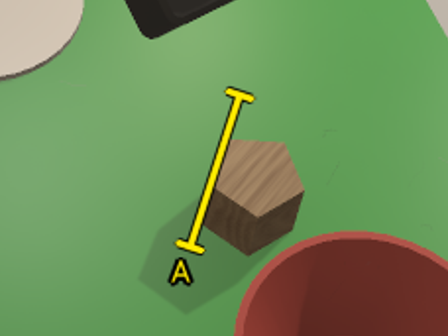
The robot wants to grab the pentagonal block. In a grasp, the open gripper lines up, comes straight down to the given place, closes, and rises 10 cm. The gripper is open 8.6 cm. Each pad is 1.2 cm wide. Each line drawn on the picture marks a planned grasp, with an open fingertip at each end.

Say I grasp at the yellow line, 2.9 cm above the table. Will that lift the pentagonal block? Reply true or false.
true
